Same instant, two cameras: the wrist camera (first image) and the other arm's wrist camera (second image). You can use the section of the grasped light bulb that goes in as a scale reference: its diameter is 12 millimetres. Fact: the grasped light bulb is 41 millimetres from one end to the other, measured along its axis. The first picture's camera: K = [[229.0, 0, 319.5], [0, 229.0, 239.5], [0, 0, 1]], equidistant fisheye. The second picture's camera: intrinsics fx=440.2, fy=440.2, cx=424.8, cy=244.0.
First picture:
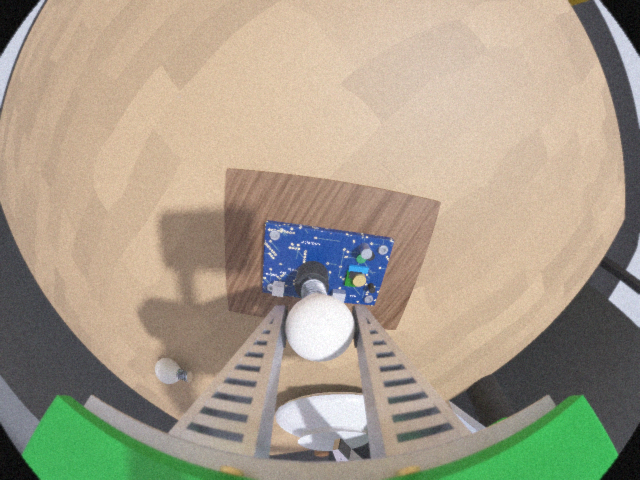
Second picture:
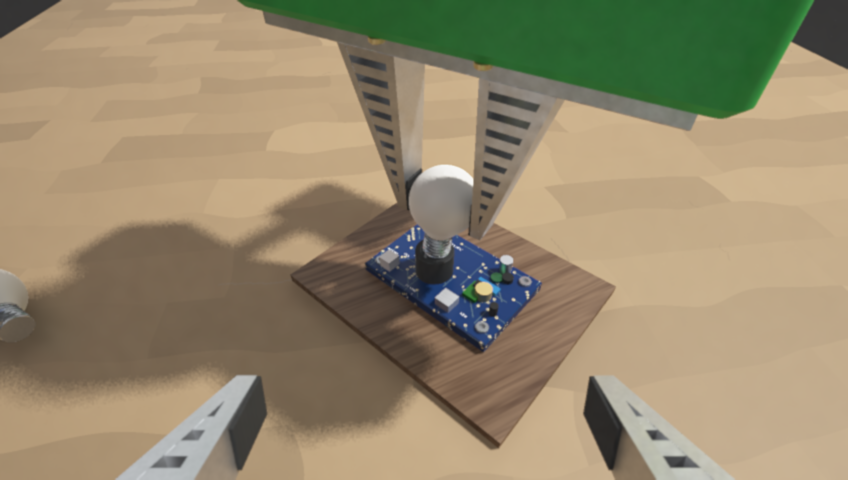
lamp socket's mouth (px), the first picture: x=311, y=288
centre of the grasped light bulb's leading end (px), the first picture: x=313, y=288
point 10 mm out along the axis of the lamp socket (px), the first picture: x=311, y=300
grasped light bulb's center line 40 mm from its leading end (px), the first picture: x=324, y=351
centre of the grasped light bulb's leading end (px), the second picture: x=436, y=248
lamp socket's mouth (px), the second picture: x=434, y=249
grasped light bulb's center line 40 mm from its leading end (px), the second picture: x=448, y=175
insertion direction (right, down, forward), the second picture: [0.00, 0.72, 0.69]
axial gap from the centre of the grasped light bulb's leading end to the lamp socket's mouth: 0.8 mm
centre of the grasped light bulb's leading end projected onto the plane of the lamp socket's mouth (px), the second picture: x=436, y=250
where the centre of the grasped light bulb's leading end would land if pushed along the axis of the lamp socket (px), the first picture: x=313, y=287
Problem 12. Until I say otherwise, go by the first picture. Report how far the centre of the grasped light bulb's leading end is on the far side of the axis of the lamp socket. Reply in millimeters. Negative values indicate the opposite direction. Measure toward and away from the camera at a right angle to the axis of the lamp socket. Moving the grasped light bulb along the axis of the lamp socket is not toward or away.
-0.1
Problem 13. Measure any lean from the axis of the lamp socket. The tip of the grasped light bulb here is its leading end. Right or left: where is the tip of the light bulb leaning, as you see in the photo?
left
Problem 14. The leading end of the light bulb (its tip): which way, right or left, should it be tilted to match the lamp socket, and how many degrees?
Right, 7°
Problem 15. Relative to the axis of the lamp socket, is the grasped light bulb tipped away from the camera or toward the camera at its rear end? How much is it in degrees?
0°
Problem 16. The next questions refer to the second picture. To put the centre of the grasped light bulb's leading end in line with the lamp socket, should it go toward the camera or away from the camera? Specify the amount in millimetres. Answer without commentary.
away, 0.3 mm
